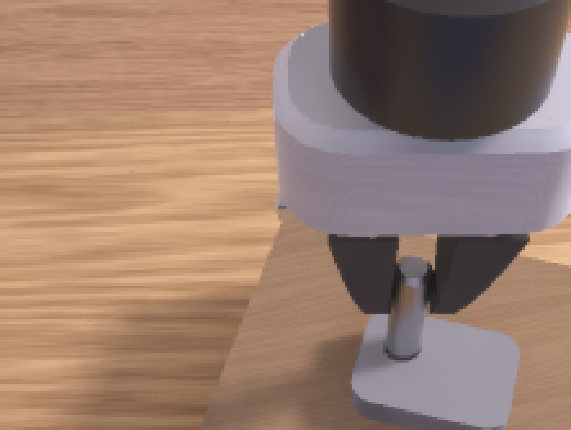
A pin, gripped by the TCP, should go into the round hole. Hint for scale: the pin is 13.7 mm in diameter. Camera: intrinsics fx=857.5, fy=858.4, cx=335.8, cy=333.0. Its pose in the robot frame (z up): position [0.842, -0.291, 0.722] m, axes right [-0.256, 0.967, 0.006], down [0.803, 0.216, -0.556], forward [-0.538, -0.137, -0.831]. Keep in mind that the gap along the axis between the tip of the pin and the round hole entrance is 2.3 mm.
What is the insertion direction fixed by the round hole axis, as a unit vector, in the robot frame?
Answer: [0.00, 0.00, -1.00]
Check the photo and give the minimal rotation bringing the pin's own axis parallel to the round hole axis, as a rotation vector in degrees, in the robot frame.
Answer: [1, -2, 0]
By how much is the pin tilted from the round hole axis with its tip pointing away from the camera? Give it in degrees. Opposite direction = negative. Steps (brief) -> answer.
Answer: Tip at (402, 344)
50 mm back along its center line: (413, 269)
If it were straight, that would be at (412, 266)
The difference has a component of 3.2 px nearer to the camera
At about 2.26 px/mm, that's 3.2 / 2.26 = 1.4 mm
Its rear end leans asin(1.4 / 50) = 2° that way, so its tip points further from the camera
Final answer: 2
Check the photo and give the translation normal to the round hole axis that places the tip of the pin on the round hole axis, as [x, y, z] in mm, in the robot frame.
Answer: [-0.7, -0.2, 0.0]
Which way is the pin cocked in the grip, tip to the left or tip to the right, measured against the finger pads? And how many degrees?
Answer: 0°
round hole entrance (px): (401, 346)
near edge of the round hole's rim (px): (400, 361)
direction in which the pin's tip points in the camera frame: [-0.01, 0.53, 0.85]
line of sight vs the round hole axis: 33°
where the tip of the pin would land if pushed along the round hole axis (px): (402, 347)
